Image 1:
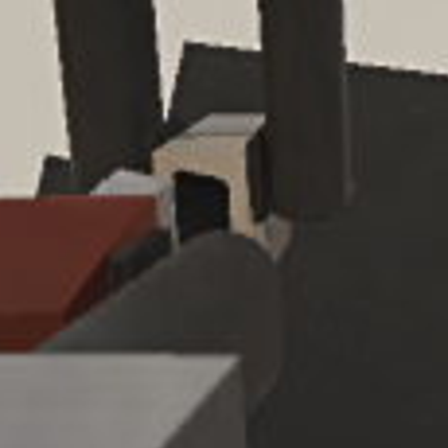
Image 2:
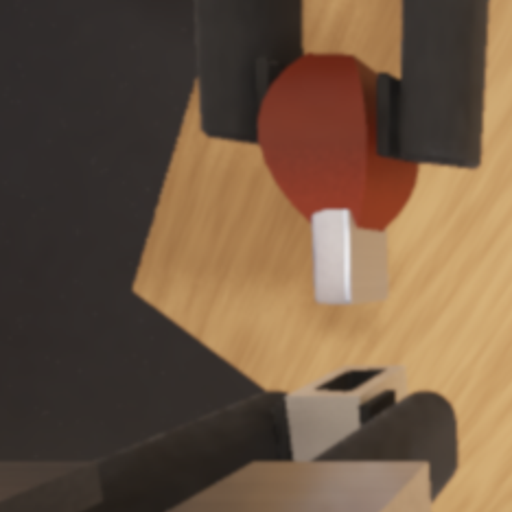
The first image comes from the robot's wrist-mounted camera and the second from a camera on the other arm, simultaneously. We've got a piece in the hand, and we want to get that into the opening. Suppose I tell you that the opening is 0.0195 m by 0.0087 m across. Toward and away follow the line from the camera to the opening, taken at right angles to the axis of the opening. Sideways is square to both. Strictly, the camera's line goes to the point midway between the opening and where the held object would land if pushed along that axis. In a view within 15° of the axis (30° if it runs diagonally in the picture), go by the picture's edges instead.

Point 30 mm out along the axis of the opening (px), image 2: (335, 234)
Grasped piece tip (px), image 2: (352, 301)
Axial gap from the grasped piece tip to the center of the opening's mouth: 17 mm
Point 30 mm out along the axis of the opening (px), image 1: (155, 280)
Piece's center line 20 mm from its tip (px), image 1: (105, 279)
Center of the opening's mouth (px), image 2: (350, 379)
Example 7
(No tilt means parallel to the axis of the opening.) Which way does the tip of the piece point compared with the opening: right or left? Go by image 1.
Right
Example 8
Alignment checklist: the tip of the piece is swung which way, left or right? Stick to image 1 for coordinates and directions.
right
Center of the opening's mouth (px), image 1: (203, 228)
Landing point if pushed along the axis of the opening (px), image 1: (178, 204)
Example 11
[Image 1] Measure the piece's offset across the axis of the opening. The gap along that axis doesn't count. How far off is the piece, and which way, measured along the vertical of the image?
4 mm toward the top
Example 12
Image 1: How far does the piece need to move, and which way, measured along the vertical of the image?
4 mm toward the bottom
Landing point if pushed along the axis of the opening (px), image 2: (360, 384)
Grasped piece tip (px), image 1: (150, 229)
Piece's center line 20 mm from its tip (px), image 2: (348, 198)
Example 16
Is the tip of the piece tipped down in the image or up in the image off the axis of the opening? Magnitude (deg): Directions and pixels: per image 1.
5° up
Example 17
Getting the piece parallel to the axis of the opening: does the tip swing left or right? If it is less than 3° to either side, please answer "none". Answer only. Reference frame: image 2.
Right
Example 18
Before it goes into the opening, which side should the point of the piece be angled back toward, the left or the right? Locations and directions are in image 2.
It should be angled back toward the right.
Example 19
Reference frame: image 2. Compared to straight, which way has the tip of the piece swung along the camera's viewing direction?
Toward the camera
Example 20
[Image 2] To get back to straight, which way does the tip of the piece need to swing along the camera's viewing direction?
Away from the camera
